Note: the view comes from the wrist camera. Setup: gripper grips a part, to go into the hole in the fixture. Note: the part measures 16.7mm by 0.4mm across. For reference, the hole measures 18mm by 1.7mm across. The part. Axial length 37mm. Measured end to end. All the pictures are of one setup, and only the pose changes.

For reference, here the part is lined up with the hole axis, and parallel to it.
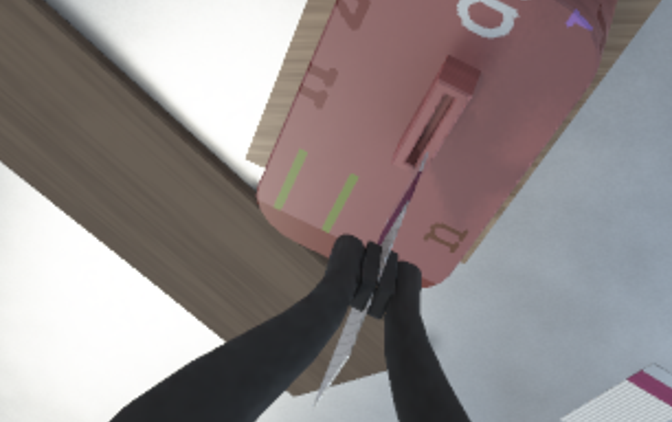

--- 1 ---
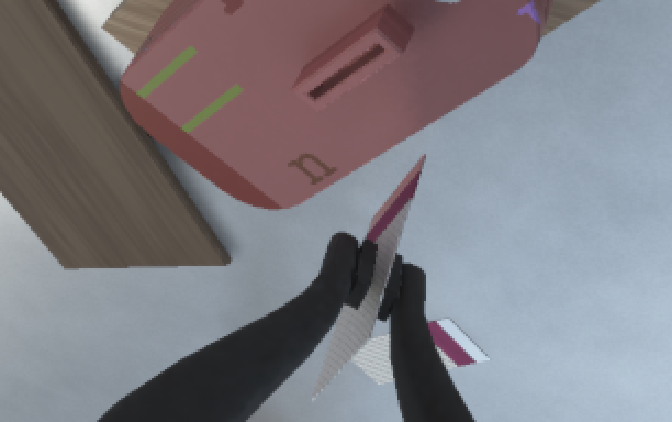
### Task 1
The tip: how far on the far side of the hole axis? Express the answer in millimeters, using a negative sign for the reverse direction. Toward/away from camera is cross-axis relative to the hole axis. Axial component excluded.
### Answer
5.3
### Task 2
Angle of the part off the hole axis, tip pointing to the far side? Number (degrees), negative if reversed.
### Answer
8
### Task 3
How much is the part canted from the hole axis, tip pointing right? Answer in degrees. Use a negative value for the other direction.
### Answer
-2
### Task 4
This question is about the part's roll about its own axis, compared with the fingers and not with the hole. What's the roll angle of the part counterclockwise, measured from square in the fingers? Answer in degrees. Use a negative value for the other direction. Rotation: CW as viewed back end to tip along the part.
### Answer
-7
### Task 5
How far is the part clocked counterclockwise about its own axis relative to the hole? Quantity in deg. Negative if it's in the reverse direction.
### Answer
14

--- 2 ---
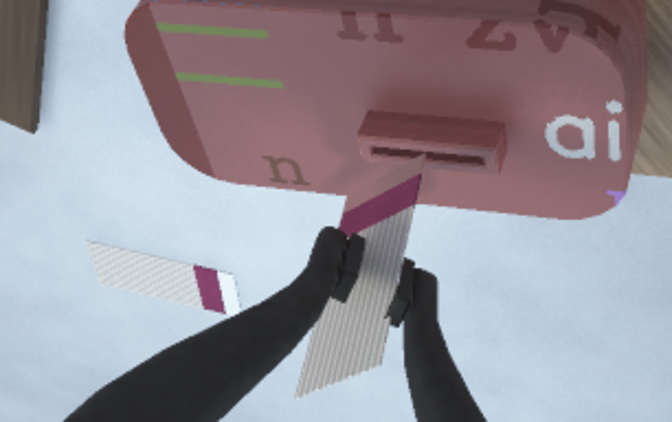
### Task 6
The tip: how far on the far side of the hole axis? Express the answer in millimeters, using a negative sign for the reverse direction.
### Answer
2.1
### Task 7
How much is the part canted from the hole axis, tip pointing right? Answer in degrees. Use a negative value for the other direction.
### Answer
-7
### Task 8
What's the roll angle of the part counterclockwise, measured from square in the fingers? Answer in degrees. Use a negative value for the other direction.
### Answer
-26
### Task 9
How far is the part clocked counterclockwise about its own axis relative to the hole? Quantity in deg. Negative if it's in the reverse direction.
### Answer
35

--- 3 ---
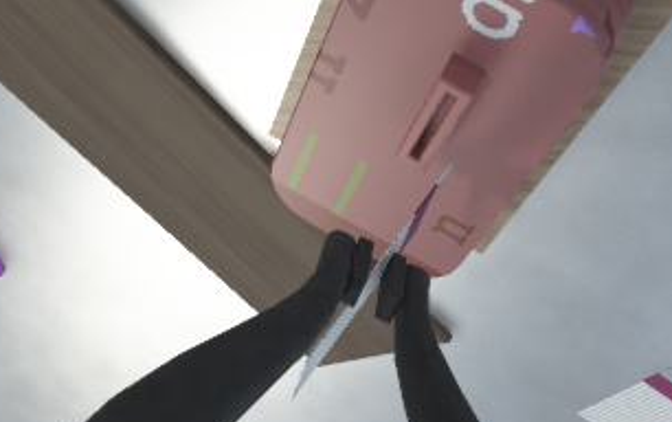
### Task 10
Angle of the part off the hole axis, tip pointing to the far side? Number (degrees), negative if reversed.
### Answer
-7
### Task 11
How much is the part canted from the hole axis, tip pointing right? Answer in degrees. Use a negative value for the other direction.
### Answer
8
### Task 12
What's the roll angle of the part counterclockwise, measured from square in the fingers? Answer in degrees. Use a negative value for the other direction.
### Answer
5
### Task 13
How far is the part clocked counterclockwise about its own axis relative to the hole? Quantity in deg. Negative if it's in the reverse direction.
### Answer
4

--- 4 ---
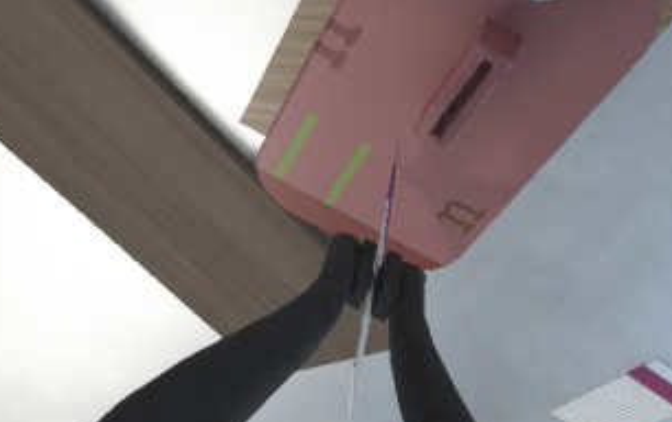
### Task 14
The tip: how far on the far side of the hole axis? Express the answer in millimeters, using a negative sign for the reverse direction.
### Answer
14.2
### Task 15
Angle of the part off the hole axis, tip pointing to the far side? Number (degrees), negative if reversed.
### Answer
-4
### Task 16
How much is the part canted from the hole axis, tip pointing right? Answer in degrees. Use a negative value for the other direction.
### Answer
-9
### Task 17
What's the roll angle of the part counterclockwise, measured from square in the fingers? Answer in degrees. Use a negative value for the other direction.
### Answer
14
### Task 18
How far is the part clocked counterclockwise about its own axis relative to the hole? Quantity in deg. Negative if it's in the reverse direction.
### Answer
19
